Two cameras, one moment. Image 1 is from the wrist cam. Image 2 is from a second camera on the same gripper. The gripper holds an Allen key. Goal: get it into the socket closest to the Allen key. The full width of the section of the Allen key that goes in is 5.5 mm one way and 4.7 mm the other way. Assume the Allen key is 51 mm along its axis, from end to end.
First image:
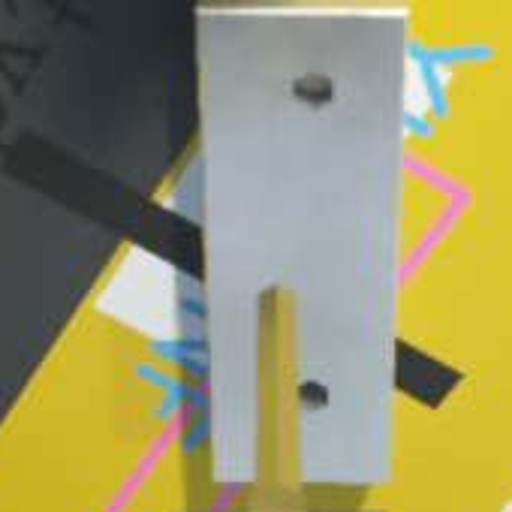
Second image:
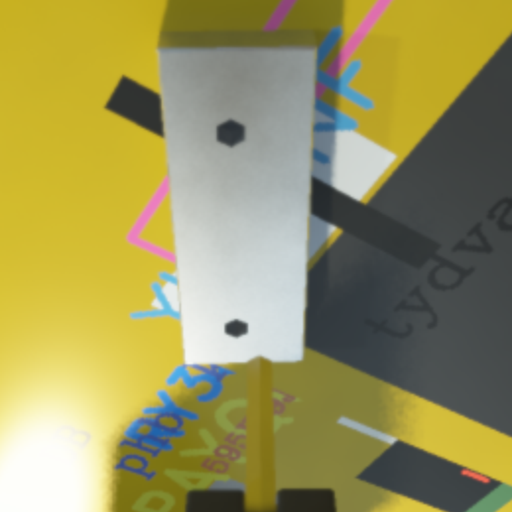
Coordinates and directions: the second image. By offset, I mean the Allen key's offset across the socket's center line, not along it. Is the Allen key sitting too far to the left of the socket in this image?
No
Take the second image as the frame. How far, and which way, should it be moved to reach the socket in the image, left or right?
4.7 mm left
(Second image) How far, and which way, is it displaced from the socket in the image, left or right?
4.7 mm right
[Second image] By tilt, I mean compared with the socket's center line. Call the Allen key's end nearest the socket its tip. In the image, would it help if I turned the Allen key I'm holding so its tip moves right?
No
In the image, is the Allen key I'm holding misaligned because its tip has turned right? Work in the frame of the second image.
Yes
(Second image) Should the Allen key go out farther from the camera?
Yes
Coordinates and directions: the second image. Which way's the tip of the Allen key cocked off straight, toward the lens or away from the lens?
Away
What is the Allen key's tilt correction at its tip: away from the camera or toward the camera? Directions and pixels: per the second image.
The tip needs 7° toward the camera.
